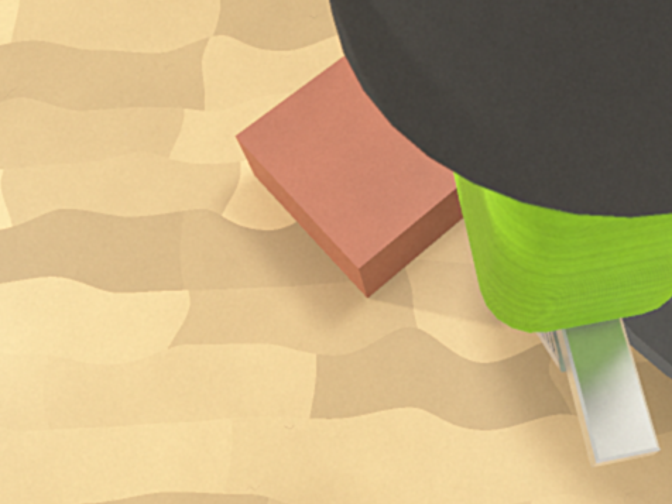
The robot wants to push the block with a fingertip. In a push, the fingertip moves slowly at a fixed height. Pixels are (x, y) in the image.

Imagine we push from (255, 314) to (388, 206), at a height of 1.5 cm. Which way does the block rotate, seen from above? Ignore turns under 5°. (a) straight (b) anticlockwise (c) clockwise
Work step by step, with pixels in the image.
In the image, it goes mostly right.
The center of mass is at (362, 170).
The push's line passes below the center of mass.
Pushing right, below the center of mass, turns it counterclockwise.
Answer: b
